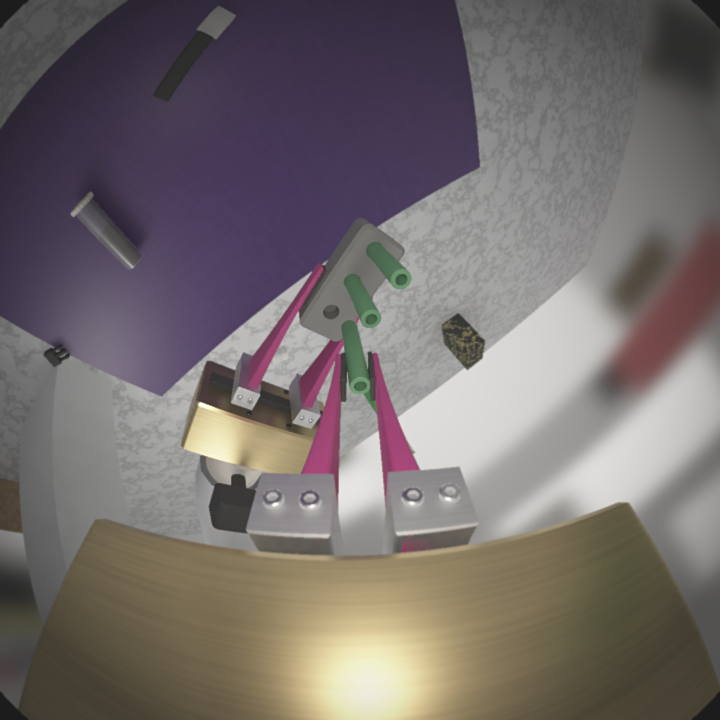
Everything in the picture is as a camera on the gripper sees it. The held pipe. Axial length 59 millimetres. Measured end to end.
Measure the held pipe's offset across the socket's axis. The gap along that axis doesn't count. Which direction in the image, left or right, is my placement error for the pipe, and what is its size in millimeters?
Right, 7.9 mm

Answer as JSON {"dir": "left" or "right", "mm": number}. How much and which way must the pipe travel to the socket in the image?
{"dir": "left", "mm": 7.9}

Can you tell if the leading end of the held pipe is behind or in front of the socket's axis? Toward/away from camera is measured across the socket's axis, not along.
Behind

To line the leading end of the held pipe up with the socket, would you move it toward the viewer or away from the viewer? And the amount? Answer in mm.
Toward, 8.3 mm

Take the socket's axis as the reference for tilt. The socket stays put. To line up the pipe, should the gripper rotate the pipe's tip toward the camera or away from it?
Rotate the tip 5° toward the camera.

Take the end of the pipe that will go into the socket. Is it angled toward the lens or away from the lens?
Away from the lens

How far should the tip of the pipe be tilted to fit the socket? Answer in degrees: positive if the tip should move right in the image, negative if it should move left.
-5°

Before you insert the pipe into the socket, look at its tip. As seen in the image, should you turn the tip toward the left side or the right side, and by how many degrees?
The left side, 5 degrees

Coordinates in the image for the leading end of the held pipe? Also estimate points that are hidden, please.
(349, 327)

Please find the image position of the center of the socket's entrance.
(331, 312)

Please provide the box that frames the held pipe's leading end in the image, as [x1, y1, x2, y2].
[341, 320, 357, 334]

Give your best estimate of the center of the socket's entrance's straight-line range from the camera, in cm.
19.7 cm

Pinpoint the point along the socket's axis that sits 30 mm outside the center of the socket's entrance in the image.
(338, 336)

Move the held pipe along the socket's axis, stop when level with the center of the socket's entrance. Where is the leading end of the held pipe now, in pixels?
(346, 318)

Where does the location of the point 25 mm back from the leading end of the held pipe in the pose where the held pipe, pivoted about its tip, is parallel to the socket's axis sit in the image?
(357, 349)

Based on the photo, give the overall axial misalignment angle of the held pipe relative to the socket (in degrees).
6°
